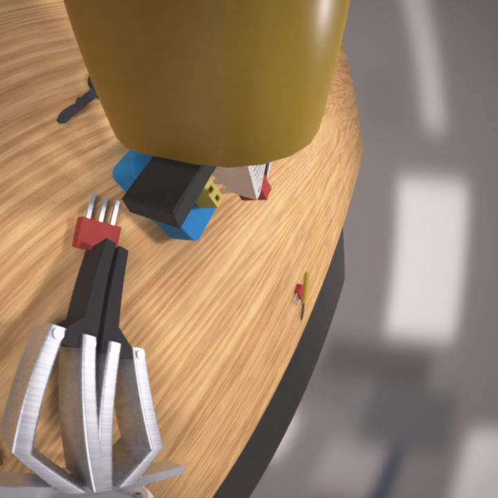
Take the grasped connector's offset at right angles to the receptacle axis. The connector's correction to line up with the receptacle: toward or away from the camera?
Away
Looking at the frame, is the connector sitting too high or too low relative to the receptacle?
Too high
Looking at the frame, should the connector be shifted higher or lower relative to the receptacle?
Lower
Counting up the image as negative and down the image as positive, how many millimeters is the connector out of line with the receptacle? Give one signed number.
-4.1 mm
